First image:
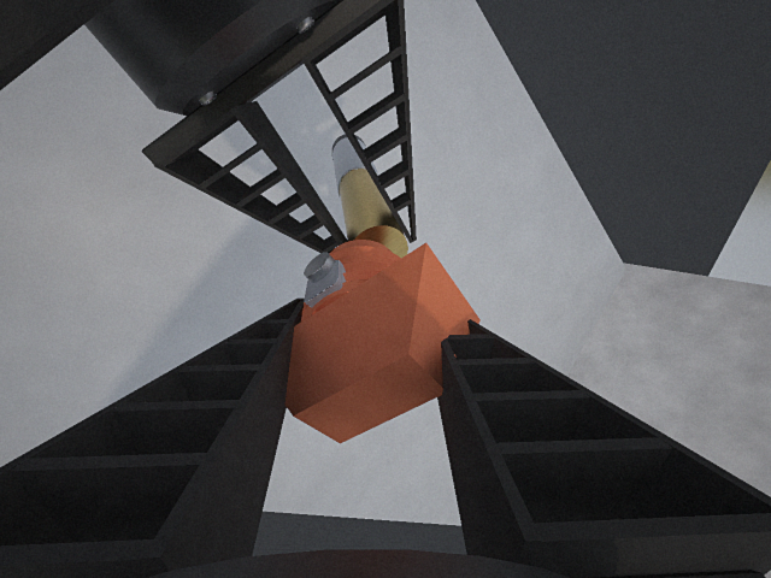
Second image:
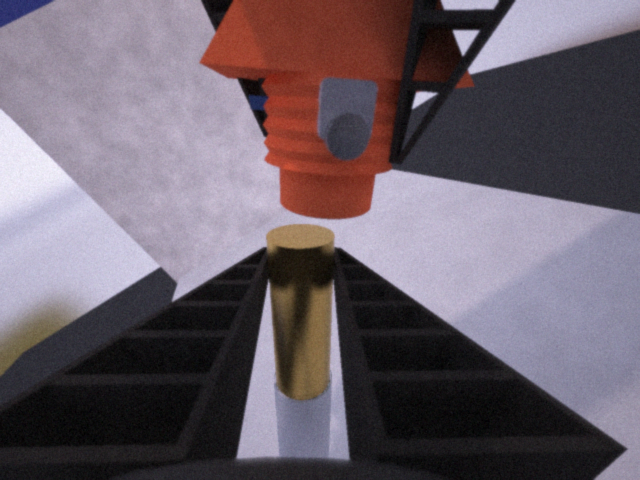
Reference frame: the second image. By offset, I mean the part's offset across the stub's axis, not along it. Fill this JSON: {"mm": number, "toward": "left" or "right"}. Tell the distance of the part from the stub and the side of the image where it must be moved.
{"mm": 8.1, "toward": "left"}
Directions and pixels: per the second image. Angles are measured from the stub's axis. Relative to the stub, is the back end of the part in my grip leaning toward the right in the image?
Yes
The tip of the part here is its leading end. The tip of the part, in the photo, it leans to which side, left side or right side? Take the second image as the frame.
left
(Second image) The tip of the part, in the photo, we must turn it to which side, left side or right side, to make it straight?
right
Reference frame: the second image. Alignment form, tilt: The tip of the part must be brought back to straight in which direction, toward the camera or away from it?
The tip must be brought back 5° toward the camera.
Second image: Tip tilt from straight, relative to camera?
5° away from the camera.
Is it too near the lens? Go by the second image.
Yes
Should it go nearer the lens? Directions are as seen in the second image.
No
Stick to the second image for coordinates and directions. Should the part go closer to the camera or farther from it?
Farther
